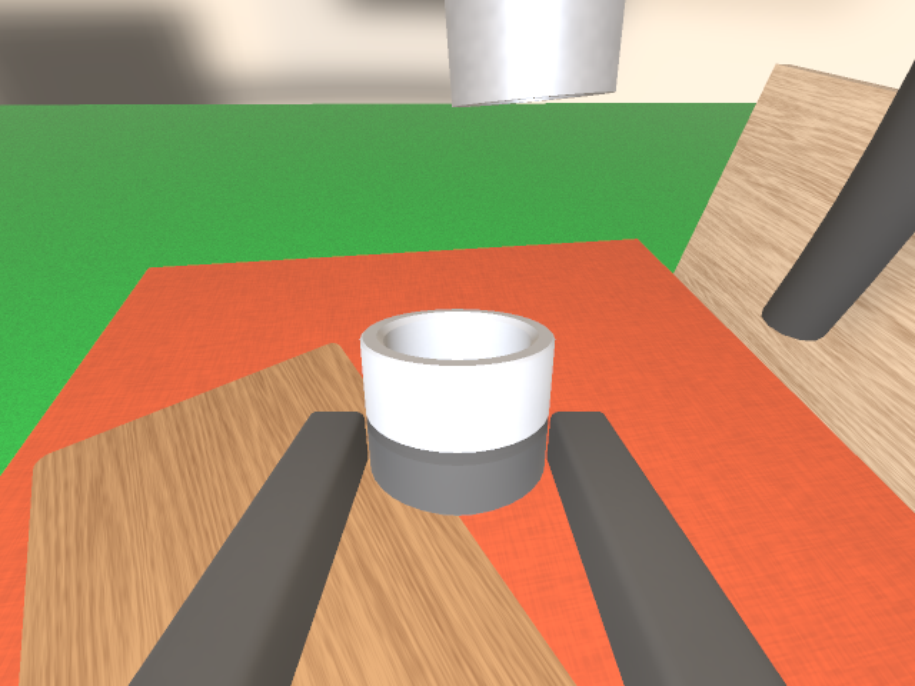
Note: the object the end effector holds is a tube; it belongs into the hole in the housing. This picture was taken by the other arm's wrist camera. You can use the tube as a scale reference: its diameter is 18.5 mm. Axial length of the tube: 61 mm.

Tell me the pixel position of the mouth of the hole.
(457, 331)
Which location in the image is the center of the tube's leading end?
(530, 100)
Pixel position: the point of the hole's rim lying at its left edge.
(385, 329)
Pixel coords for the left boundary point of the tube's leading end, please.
(452, 107)
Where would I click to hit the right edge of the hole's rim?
(531, 332)
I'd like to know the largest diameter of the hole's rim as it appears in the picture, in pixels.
149 px
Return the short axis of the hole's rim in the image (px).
44 px
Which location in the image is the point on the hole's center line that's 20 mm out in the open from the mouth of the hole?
(457, 194)
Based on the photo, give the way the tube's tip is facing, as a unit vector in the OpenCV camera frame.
[0.08, 0.87, 0.50]
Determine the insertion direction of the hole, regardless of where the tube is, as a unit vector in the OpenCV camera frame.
[0.00, 0.95, 0.32]
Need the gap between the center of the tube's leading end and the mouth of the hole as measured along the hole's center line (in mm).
30.1 mm
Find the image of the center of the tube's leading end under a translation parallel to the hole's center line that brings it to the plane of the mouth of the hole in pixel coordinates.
(518, 343)
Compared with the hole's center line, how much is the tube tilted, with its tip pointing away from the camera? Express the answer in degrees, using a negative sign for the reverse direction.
11
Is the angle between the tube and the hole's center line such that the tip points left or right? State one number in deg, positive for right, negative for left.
4
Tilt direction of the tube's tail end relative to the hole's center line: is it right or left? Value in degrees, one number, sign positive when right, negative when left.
-4
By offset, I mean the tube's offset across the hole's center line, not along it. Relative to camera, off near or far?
Near
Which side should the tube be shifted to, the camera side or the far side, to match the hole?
The far side, 5.4 mm.
